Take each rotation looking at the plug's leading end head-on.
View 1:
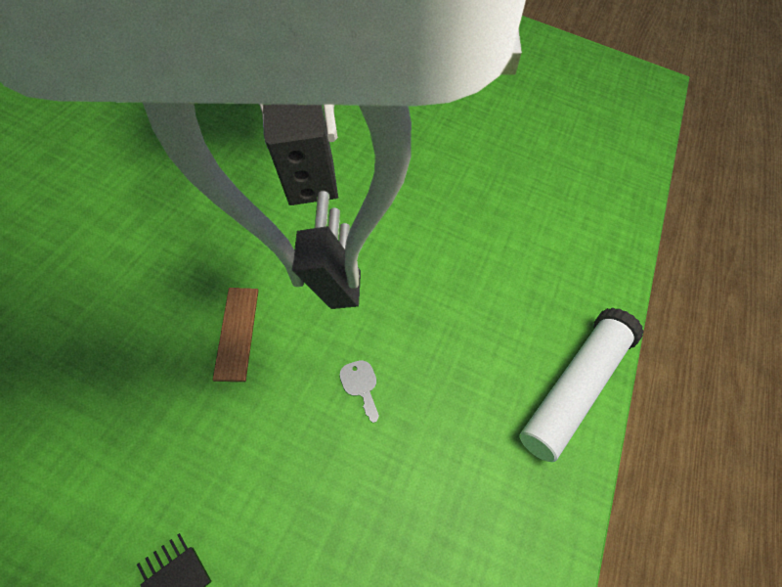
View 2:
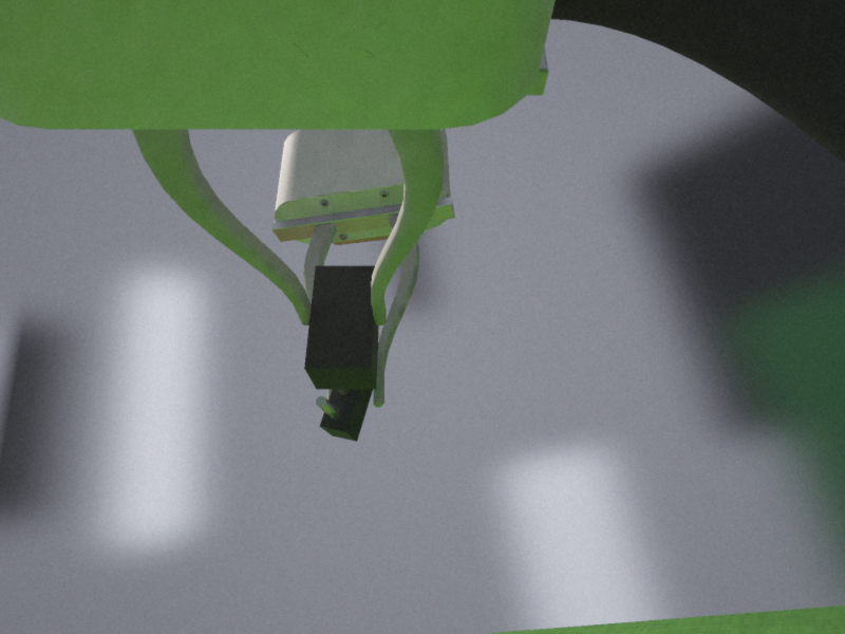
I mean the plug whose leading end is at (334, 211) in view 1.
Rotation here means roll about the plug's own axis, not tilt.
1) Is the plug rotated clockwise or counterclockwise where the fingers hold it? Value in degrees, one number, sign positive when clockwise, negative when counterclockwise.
16

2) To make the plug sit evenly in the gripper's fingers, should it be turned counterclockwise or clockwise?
Counterclockwise
